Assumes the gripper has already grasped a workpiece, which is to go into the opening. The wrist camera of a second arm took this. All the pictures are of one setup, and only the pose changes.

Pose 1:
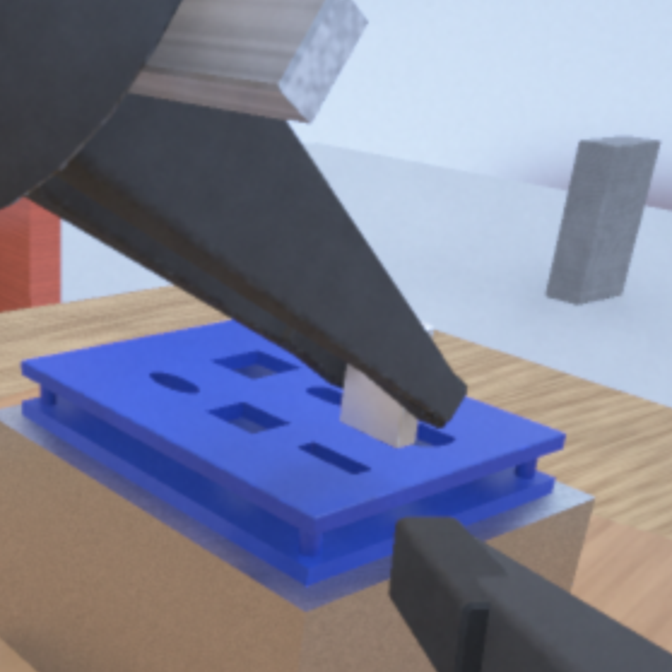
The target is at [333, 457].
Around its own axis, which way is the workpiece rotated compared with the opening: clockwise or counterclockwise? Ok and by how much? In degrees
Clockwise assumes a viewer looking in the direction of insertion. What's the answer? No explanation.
3° clockwise
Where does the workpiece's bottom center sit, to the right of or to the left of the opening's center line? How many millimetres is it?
8.4 mm right
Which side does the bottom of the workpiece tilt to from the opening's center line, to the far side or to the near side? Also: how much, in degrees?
0°
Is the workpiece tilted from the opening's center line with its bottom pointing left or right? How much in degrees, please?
0°

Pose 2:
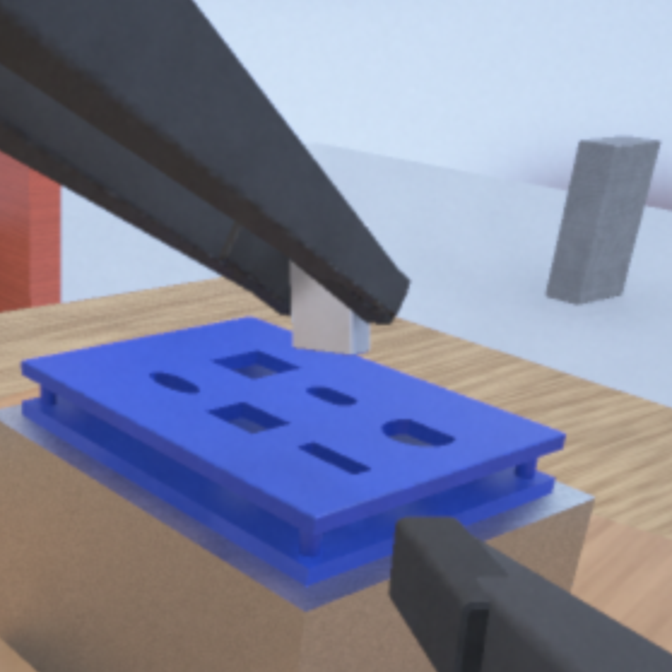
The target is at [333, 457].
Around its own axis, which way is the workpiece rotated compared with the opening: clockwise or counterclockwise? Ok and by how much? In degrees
0°
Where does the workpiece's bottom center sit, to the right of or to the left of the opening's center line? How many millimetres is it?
3.8 mm left
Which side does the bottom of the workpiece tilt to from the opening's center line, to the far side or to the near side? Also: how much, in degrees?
7° to the near side
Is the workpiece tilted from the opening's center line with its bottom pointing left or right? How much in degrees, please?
8° right

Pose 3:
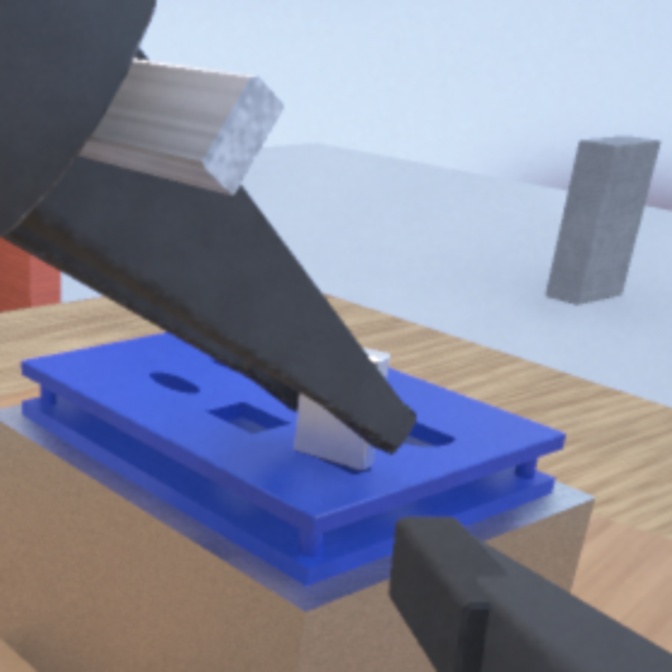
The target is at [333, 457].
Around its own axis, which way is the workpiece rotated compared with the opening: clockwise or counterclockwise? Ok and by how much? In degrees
17° counterclockwise
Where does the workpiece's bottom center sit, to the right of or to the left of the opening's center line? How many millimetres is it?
0.2 mm left
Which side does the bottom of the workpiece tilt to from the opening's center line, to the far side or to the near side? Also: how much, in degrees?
0°
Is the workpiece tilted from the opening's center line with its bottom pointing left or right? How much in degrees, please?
0°

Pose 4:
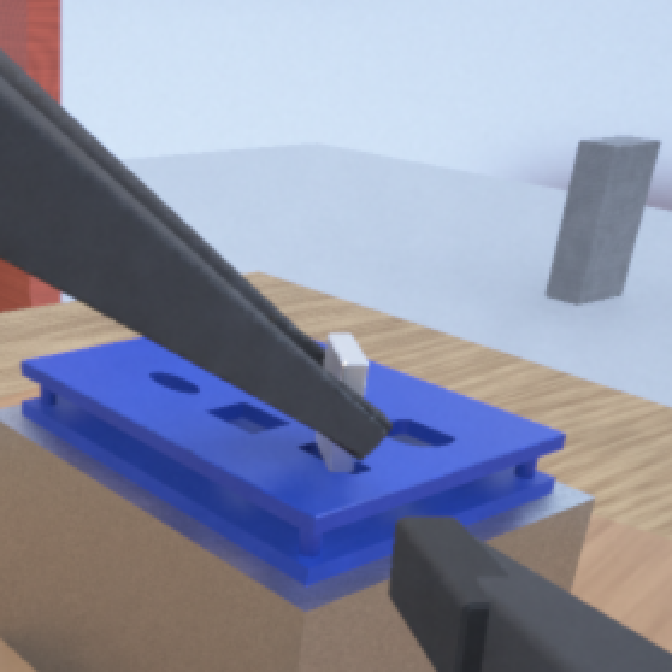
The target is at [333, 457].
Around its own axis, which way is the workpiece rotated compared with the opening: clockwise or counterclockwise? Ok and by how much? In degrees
34° clockwise
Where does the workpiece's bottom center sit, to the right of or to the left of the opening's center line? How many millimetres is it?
0.1 mm left
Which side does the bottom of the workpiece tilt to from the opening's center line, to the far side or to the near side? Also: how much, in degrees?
3° to the far side
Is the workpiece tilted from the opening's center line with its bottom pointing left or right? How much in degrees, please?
0°

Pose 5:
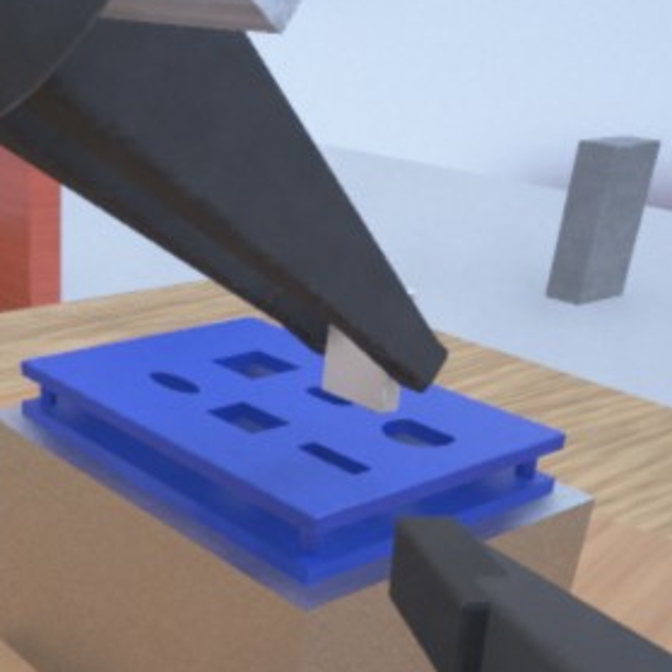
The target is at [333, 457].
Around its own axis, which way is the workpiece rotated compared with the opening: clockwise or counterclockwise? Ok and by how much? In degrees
0°
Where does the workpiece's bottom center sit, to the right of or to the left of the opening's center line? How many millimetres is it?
3.7 mm right
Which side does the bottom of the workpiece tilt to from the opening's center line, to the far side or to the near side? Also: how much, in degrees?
0°
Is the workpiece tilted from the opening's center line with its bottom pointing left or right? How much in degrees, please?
0°

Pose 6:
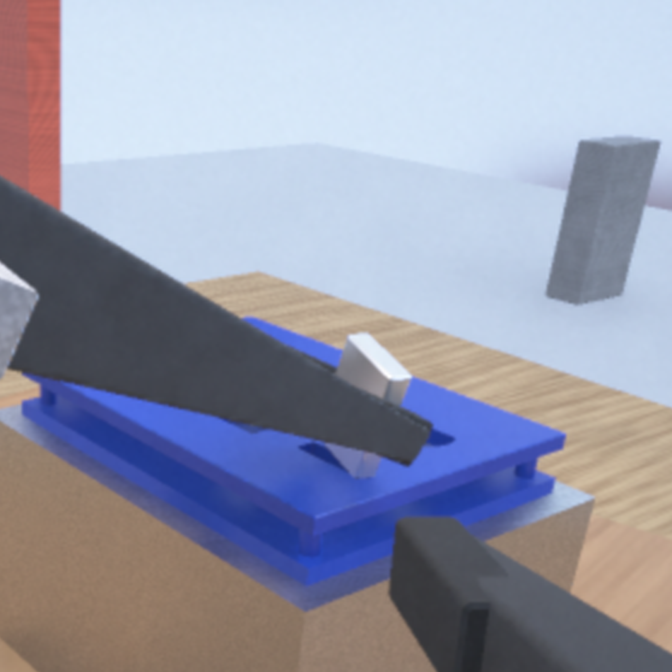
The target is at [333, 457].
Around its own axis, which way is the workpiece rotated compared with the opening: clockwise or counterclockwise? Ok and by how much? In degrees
13° clockwise
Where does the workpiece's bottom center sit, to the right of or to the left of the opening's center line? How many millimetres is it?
2.4 mm right
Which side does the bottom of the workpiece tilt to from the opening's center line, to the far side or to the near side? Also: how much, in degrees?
9° to the far side
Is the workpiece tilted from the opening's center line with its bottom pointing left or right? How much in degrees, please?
9° left

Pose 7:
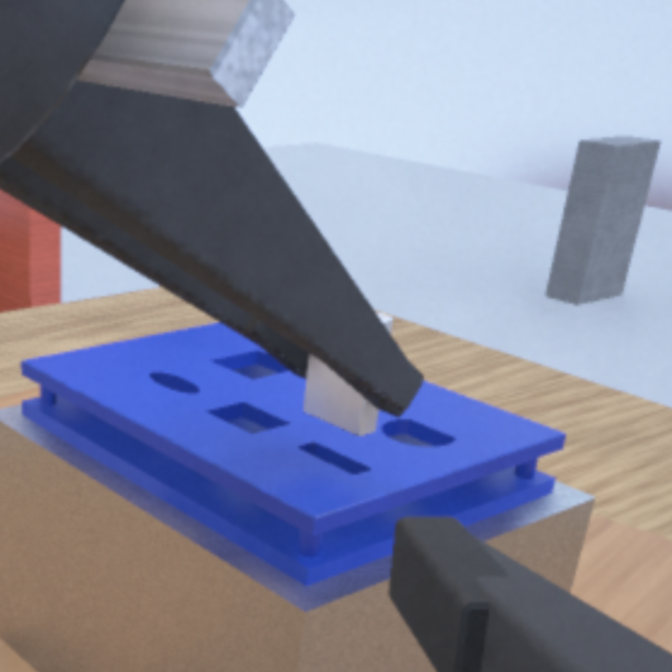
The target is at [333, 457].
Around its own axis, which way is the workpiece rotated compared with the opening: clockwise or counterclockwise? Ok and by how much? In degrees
0°
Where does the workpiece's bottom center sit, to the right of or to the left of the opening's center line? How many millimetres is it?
0.0 mm
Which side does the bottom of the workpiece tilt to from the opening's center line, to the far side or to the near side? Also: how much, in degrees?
0°
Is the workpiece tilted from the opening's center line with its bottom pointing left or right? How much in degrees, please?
0°

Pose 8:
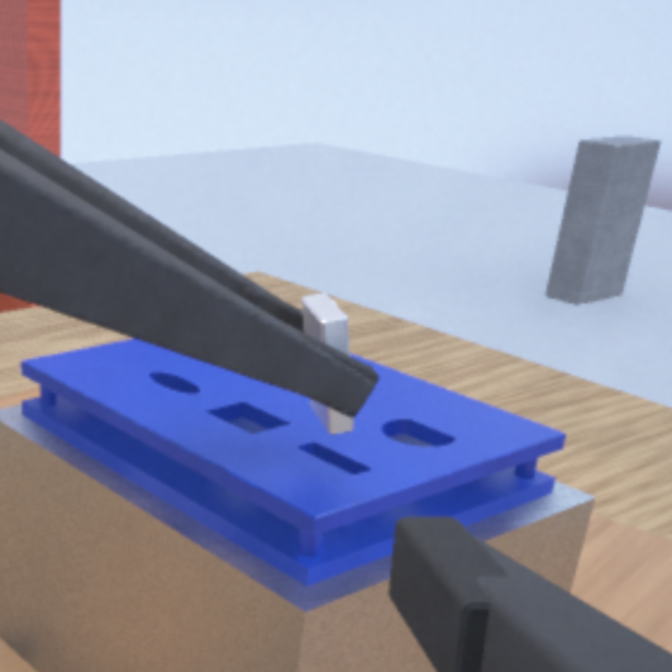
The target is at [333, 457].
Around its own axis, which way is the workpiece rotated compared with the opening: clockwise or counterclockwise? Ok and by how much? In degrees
31° clockwise
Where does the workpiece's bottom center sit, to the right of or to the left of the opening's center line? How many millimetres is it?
1.6 mm left
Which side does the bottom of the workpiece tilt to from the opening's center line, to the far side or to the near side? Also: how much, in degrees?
4° to the far side
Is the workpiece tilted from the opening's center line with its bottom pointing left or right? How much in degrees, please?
10° right
